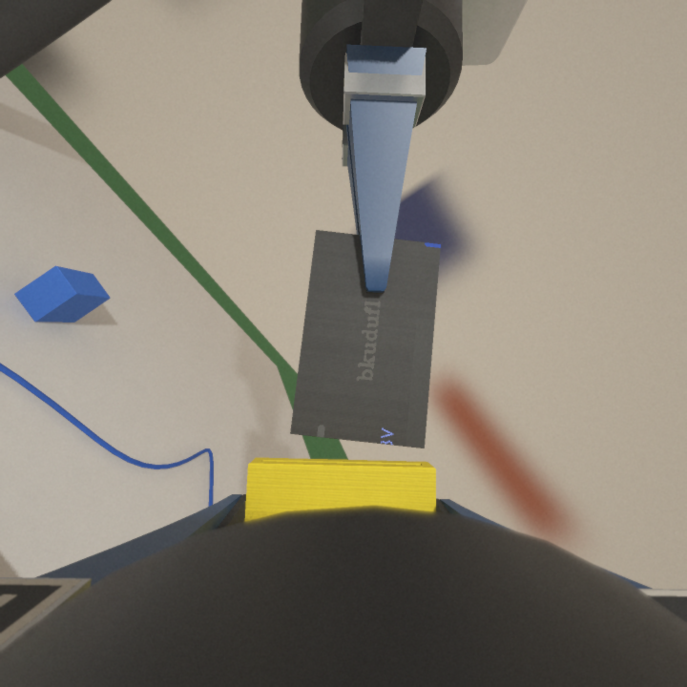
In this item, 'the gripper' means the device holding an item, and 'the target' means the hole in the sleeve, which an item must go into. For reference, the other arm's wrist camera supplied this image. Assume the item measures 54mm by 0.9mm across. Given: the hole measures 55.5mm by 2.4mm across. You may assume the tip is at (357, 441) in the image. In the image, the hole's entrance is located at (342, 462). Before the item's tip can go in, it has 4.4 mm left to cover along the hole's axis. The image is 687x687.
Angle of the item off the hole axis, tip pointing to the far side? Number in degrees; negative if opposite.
-1
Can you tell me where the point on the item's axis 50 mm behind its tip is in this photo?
(369, 319)
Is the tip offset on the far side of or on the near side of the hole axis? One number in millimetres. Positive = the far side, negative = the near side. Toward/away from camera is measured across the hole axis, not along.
18
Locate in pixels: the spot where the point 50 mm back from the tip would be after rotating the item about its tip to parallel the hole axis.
(360, 318)
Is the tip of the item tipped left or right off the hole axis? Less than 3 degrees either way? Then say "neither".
Left
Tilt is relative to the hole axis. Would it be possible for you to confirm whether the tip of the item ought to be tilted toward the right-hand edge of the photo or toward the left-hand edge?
It ought to be tilted toward the right-hand edge.
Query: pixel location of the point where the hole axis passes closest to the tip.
(342, 449)
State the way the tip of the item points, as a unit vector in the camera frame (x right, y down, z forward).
[-0.11, 0.99, -0.12]
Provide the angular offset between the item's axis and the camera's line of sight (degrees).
82 degrees
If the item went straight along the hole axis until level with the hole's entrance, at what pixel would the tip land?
(357, 452)
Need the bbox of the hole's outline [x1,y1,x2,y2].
[261, 459, 422, 465]
